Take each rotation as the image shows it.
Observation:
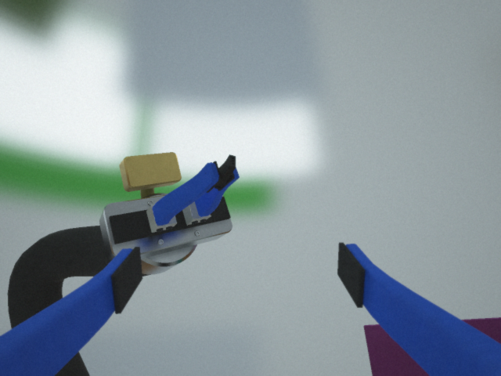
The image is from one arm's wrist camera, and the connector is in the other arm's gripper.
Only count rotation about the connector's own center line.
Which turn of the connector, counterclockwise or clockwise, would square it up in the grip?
counterclockwise
